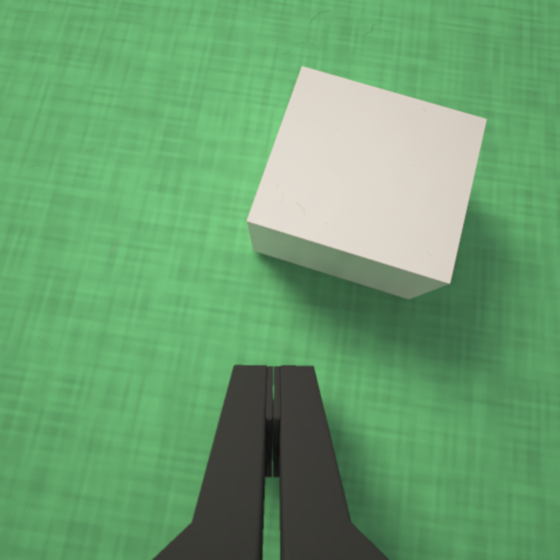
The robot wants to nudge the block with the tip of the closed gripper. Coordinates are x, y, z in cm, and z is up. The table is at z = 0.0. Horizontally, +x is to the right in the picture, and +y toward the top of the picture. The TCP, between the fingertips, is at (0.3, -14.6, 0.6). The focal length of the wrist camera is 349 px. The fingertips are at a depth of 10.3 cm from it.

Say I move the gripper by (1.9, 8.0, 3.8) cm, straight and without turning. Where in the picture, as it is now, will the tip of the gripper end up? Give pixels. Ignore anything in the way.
(356, 57)

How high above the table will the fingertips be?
4.3 cm

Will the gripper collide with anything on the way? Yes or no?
Yes
